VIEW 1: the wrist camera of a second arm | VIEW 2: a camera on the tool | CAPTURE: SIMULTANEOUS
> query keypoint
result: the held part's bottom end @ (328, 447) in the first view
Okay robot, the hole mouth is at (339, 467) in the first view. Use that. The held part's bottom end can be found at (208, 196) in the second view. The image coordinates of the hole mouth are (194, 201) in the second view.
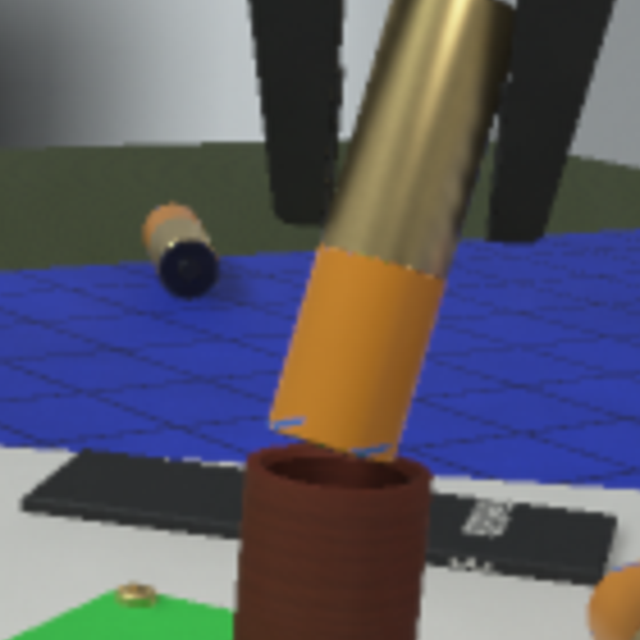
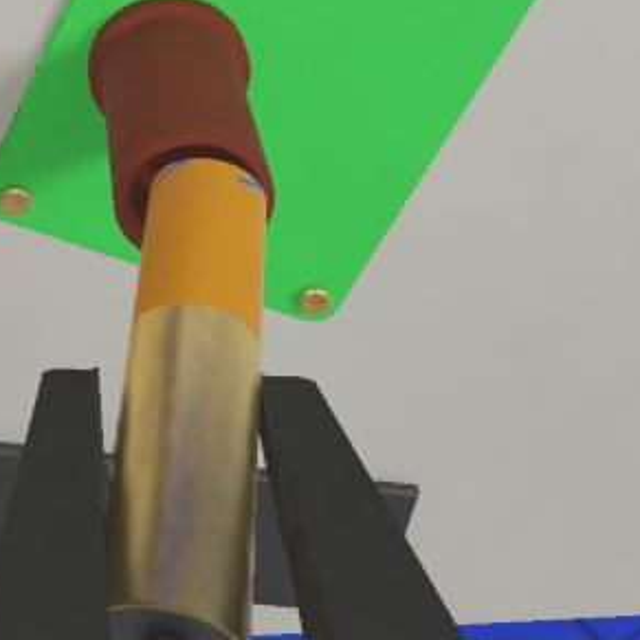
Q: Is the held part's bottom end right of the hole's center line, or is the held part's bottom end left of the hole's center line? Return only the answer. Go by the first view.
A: left
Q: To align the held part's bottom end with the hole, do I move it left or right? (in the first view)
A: right
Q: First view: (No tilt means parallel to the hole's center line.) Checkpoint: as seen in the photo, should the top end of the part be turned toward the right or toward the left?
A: left
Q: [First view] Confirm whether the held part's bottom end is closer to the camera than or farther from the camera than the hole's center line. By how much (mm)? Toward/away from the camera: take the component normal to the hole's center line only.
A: closer, 3 mm
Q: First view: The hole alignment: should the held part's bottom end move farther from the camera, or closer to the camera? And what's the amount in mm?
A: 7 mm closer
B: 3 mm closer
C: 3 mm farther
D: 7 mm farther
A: C
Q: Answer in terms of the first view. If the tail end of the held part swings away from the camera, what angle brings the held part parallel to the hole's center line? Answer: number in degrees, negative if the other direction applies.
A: -12
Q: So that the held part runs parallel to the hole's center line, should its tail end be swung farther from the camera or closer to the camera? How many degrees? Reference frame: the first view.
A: closer, 12°
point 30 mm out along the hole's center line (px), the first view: (363, 194)
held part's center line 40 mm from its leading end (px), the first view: (434, 88)
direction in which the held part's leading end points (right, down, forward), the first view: [-0.28, 0.96, 0.09]
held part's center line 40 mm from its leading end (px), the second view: (178, 529)
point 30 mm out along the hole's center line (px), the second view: (231, 392)
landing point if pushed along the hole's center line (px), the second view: (204, 181)
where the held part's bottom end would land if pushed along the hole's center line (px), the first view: (326, 473)
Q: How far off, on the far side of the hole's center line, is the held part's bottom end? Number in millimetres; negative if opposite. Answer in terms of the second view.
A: -3
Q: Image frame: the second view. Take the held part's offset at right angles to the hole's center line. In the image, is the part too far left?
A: No
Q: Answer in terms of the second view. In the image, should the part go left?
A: Yes
